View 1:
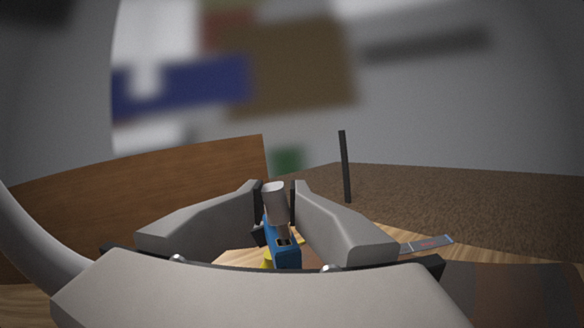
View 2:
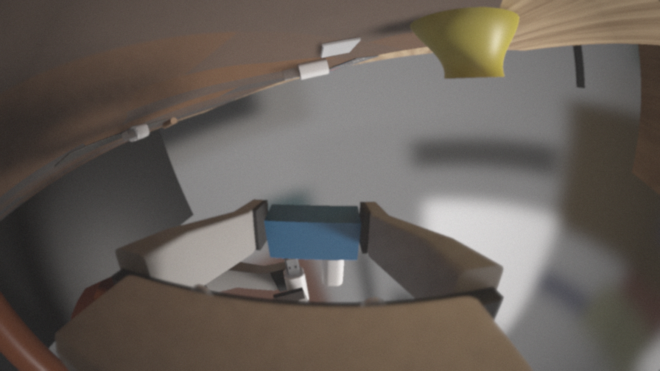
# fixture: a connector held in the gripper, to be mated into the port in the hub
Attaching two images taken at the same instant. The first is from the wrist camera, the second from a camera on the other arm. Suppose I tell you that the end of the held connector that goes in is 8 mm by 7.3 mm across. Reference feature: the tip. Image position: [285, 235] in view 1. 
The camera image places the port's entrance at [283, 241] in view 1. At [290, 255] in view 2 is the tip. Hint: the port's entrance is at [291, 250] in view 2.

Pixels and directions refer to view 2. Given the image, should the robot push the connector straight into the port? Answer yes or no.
No. Swing the connector's back end 4° to the left and 8° away from the viewer, pivoting on its tip. Turn it 16° anticlockwise, as seen from its back end. Shift the connector 1 mm to the right and 2 mm toward the viewer. Then guide it straight in.
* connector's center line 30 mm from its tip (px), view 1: [273, 192]
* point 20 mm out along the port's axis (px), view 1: [280, 215]
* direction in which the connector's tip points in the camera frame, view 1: [0.20, 0.93, 0.29]
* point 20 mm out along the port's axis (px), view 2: [293, 275]
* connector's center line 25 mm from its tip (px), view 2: [296, 287]
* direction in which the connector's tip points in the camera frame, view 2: [-0.08, -0.95, -0.30]
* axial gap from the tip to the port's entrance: 5 mm
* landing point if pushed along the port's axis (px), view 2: [289, 249]
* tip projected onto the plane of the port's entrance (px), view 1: [286, 242]
